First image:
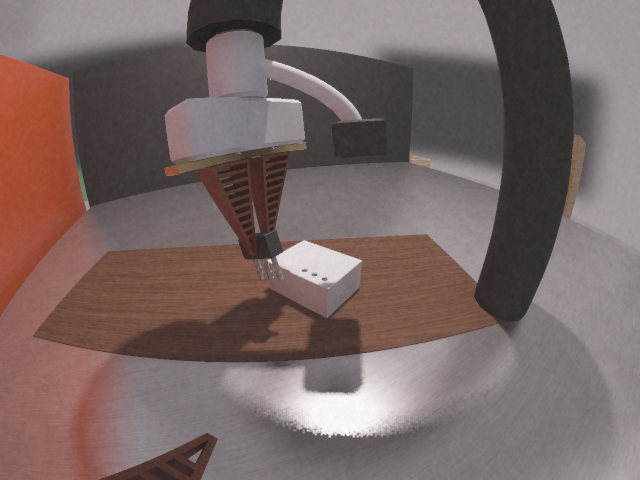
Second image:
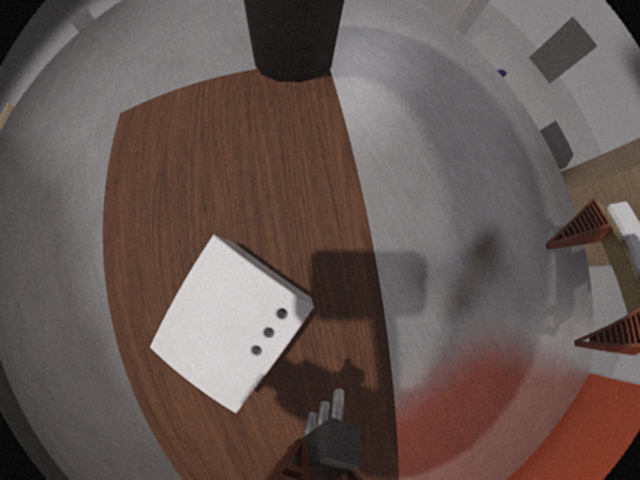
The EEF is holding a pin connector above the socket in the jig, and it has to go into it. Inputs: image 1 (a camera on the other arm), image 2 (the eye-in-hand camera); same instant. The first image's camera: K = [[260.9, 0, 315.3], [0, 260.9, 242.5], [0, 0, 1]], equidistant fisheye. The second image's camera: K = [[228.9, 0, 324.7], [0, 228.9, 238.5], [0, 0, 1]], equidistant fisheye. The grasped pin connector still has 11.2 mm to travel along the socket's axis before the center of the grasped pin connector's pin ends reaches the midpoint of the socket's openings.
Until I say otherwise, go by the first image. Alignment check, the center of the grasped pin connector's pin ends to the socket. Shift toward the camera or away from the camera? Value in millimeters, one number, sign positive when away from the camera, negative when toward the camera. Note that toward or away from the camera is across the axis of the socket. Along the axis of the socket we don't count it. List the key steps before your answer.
The first image: leading end at x=271, y=278, socket at x=314, y=274
The second image: leading end at x=325, y=404, socket at x=268, y=333
Let g be the gap along the axis, d the offset away from the first image's camera, and s the offset to the right in the first image
s ≈ -38.7 mm
In the first image it looks -4.0 mm out along the axis: 0.83 g + 0.55 d + 0.05 s = -4.0
In the second image it looks 39.1 mm across the axis (right is positive): -0.82 d - 0.58 s = 39.1
Solving: g = 11.0 mm, d = -20.3 mm
=> +20.3
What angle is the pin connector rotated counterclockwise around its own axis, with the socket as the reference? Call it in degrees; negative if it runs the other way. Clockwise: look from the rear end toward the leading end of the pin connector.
+3
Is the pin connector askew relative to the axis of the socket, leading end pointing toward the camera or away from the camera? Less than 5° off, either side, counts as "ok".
Toward
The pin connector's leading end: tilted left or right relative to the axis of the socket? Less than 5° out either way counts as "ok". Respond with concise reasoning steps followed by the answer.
Leading end at x=271, y=278
30 mm back along its center line: x=259, y=246
If it were straight, that would be at x=268, y=247
The difference has a component of 9.2 px left
At about 1.22 px/mm, that's 9.2 / 1.22 = 7.5 mm
Its rear end leans asin(7.5 / 30) = 14° that way, so its leading end points right
=> Right
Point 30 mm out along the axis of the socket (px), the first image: x=314, y=246
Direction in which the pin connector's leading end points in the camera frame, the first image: [0.28, 0.93, 0.23]
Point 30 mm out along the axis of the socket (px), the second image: x=258, y=355
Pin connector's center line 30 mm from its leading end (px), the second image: x=317, y=455
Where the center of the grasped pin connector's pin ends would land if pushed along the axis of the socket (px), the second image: x=322, y=393
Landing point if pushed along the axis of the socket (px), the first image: x=272, y=289
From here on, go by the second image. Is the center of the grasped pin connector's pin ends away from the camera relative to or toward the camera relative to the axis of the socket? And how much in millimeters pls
Away, 33.3 mm
